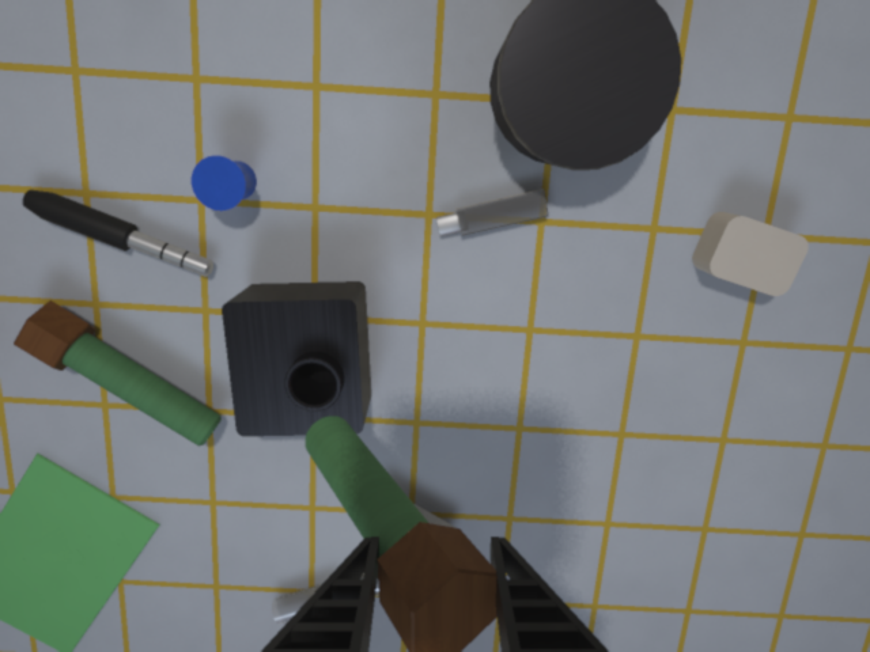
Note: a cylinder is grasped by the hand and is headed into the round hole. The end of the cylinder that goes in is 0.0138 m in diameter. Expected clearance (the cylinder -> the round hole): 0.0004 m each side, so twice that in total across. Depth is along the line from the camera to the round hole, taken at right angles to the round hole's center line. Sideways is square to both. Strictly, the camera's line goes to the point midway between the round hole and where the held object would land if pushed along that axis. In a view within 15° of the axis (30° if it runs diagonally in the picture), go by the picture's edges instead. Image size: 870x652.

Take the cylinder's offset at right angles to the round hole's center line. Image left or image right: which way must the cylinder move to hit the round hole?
Image left

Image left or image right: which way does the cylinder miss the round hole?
Image right

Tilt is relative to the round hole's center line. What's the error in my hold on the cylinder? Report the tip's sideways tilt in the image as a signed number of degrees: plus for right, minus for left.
-28°

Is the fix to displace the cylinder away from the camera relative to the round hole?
No

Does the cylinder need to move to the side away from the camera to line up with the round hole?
No

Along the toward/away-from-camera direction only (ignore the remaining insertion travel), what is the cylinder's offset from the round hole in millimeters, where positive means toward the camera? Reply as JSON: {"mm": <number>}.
{"mm": -0.8}
